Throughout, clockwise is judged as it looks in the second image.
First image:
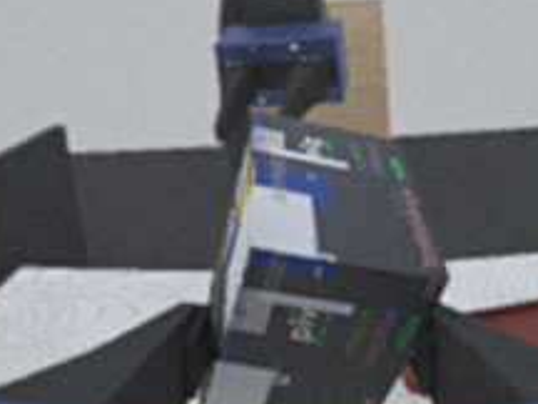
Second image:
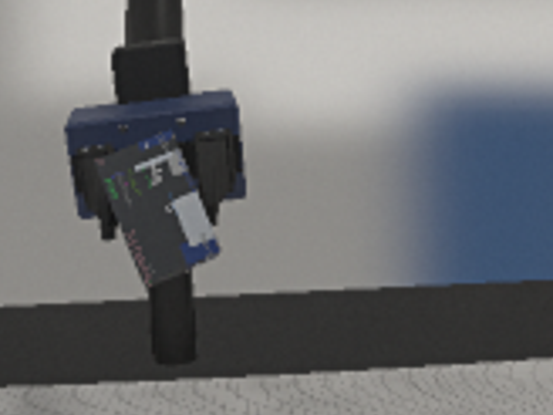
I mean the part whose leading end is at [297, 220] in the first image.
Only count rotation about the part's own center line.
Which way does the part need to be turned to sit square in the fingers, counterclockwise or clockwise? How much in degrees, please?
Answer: 15° clockwise
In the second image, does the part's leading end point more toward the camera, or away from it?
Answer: Toward
